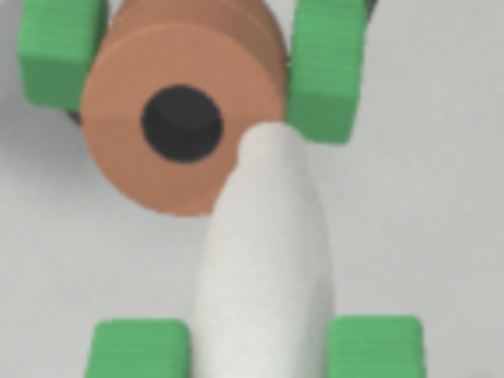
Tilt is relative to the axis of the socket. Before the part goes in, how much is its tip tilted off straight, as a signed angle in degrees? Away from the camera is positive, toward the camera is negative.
-7°
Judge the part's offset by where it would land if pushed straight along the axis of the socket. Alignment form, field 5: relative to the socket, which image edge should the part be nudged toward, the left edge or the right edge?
Left edge
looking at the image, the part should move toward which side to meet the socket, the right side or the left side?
the left side
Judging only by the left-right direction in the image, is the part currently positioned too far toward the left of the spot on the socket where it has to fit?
No
